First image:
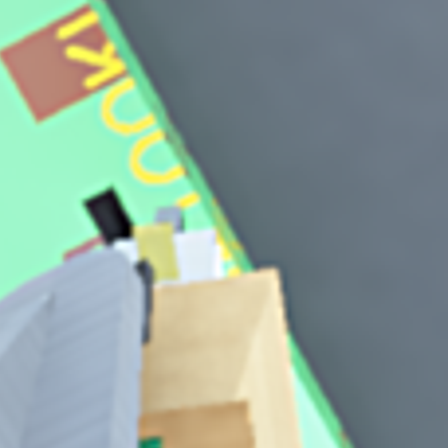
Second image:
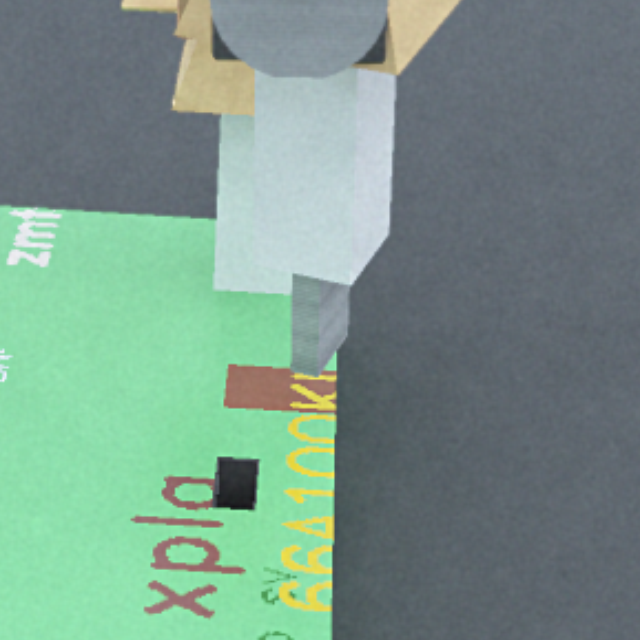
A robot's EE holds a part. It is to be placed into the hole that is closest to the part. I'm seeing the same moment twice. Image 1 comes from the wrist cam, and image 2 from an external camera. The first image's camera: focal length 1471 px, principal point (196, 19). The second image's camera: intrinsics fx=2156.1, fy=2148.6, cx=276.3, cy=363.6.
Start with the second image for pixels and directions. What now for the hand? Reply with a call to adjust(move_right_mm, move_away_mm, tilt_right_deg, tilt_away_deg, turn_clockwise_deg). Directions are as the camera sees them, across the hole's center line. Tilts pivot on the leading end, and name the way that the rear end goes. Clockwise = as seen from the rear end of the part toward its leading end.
adjust(-8.6, 0.6, 2, 5, -20)
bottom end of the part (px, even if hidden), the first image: (174, 240)
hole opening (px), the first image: (117, 229)
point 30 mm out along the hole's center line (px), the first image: (101, 301)
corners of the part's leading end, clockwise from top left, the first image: (155, 207), (181, 204), (192, 274), (167, 277)
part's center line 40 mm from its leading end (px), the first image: (167, 396)
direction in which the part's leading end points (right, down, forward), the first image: [0.00, -0.22, 0.98]
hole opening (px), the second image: (236, 483)
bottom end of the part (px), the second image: (319, 354)
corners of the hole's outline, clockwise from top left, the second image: (219, 457), (257, 460), (253, 509), (213, 506)
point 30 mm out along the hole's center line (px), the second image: (247, 251)
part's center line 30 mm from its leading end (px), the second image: (325, 113)
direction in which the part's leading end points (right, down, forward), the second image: [-0.01, 0.83, 0.55]
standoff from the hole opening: 18.0 mm
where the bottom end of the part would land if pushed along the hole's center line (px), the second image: (309, 490)
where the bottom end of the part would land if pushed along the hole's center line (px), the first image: (176, 203)

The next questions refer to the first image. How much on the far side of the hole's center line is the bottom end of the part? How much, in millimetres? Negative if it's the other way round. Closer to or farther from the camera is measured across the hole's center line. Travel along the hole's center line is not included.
-4.6

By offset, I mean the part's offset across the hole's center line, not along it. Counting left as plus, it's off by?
-7.3 mm

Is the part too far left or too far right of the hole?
right
